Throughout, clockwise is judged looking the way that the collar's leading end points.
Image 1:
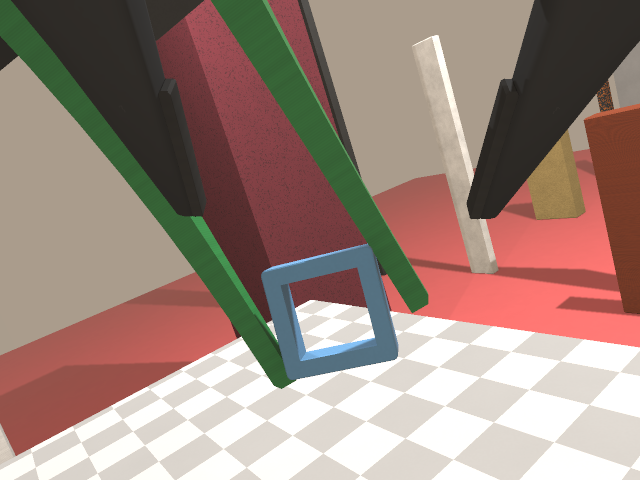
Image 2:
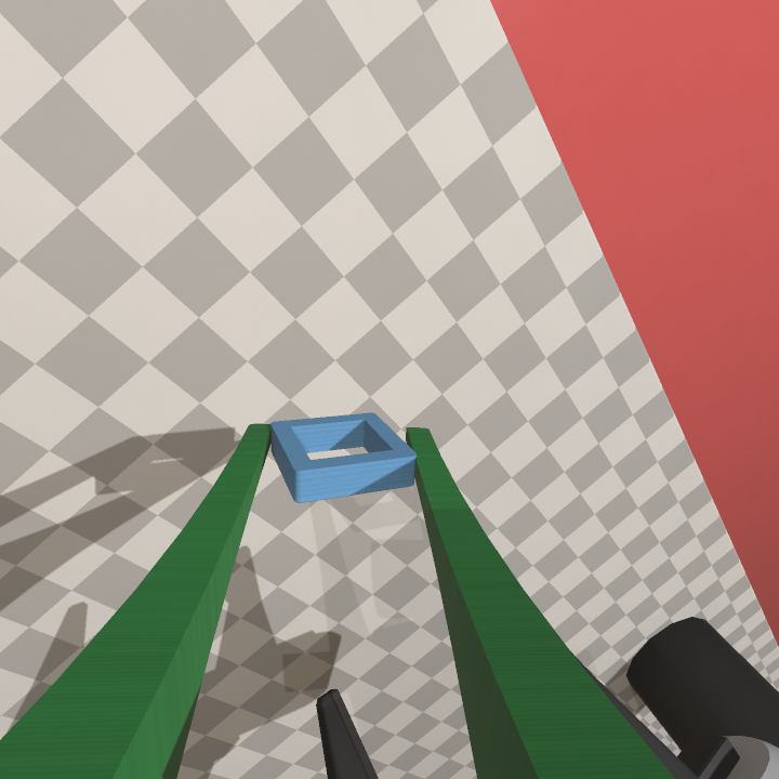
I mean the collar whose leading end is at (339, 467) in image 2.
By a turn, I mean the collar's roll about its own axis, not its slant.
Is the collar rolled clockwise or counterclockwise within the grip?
Counterclockwise
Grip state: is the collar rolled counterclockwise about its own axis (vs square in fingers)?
Yes
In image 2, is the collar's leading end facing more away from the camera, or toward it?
Away
